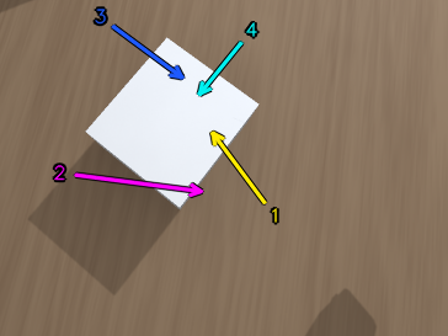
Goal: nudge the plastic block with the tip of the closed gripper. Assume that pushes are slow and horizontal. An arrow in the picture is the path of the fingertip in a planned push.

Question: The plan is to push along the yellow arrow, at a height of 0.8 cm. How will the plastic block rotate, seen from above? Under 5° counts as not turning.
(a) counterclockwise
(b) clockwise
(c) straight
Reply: a
